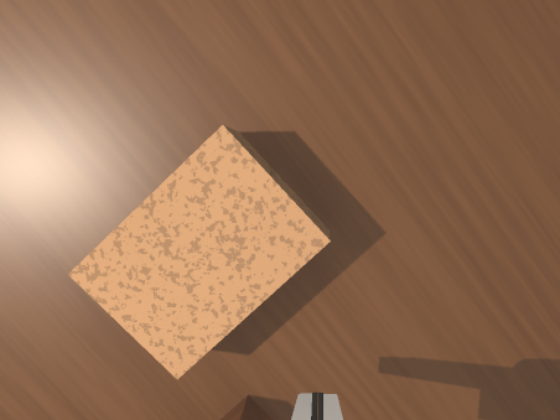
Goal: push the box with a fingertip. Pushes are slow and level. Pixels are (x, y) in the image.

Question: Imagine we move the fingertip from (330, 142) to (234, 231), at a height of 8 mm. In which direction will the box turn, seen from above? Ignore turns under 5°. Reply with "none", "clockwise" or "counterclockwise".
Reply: none
